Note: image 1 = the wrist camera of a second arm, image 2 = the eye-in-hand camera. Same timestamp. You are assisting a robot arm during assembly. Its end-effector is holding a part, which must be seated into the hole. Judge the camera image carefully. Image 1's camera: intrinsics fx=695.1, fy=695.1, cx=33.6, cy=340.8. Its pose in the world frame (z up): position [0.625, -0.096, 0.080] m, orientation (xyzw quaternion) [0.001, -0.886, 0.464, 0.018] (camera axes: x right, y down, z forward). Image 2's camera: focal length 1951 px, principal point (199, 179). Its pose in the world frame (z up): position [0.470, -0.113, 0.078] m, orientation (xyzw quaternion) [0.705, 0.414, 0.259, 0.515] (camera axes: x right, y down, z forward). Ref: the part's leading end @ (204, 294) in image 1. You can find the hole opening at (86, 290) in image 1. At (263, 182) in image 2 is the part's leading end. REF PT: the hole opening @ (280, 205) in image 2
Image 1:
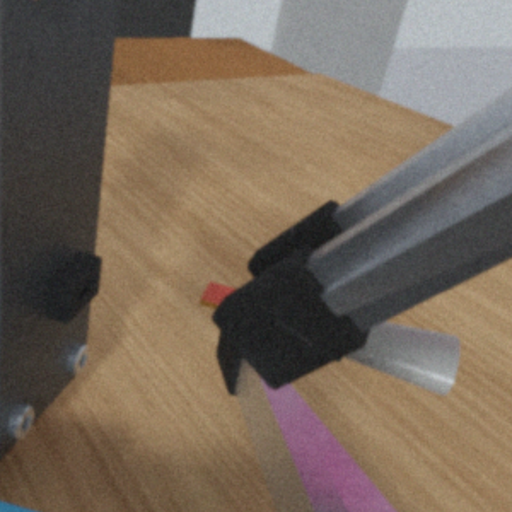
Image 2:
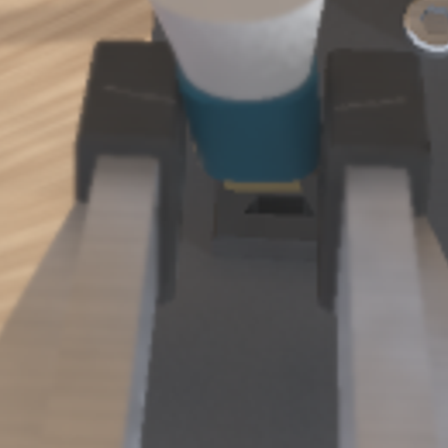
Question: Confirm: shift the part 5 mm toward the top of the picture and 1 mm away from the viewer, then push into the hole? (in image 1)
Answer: No. That move goes the wrong way. Swing the part's tail end 5 degrees toward the viewer, pivoting on its tip. Move the part 5 mm toward the bottom of the picture and 1 mm away from the viewer. Then slide it straight in.
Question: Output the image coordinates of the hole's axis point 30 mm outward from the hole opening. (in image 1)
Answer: (266, 346)
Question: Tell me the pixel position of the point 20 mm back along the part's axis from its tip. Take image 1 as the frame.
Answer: (339, 333)
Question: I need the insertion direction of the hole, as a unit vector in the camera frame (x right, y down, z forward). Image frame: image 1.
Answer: [-0.86, -0.31, 0.40]
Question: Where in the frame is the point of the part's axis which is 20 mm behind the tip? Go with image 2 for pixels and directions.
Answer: (248, 74)
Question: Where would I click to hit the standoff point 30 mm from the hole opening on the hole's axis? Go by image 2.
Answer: (291, 75)
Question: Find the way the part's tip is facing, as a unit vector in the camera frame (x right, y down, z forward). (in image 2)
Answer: [0.09, 0.38, 0.92]
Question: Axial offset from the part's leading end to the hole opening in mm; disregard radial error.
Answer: 19 mm
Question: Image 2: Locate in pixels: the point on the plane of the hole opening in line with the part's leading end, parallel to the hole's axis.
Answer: (259, 254)
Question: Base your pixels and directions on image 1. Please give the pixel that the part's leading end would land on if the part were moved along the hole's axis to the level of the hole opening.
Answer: (92, 261)
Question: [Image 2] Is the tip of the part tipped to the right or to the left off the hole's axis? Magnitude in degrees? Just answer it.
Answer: right, 4 degrees
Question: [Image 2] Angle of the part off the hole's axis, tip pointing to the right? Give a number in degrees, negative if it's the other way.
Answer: +4
